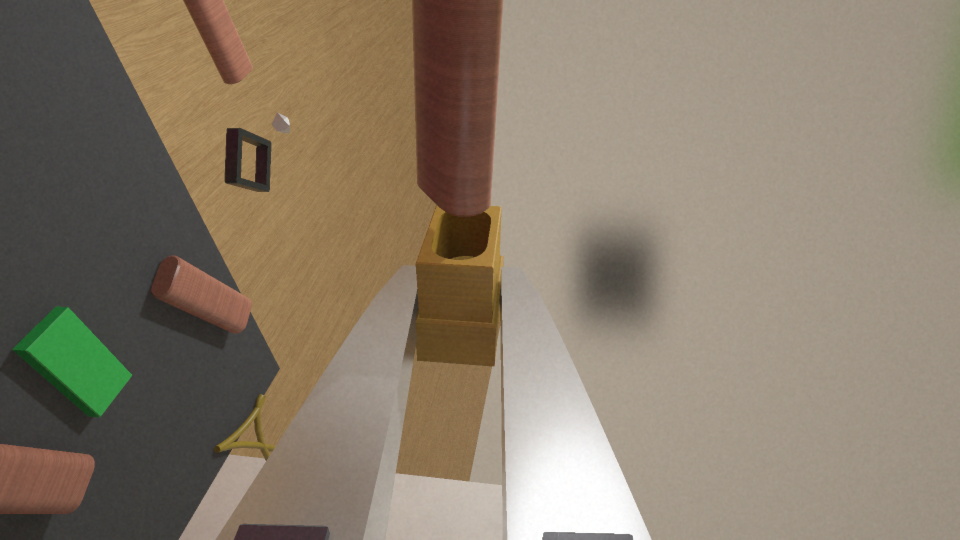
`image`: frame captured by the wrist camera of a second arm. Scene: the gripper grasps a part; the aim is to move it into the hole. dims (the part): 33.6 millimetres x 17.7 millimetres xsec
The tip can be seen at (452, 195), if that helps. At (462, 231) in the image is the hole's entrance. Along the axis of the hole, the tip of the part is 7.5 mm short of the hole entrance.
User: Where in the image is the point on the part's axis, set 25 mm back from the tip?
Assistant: (453, 123)

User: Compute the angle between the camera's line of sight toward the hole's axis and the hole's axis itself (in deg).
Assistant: 60

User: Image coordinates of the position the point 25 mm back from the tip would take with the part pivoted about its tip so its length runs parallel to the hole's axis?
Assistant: (451, 123)

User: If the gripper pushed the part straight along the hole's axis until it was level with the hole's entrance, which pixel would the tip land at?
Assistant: (453, 214)

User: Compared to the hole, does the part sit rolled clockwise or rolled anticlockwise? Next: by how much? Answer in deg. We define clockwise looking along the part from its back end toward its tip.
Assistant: 35° anticlockwise

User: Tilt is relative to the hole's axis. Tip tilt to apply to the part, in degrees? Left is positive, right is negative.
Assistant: -2°

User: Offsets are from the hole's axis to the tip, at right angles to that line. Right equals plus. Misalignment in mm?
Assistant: -3.0 mm

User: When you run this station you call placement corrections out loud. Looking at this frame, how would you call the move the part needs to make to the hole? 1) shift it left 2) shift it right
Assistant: 2

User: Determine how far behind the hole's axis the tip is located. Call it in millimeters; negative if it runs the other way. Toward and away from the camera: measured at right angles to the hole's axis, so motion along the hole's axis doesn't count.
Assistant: 11.7

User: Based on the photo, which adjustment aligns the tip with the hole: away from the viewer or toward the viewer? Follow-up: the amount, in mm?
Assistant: 11.7 mm toward

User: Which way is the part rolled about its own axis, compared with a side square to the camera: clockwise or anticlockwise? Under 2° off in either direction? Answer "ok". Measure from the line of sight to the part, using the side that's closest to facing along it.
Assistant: Anticlockwise
